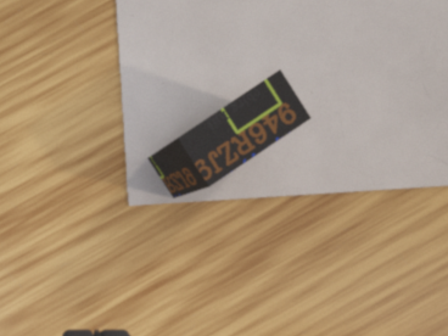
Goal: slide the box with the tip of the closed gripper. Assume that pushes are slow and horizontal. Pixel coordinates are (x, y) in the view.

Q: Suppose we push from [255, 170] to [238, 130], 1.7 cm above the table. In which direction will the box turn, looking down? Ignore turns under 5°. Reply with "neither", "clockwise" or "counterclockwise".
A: counterclockwise
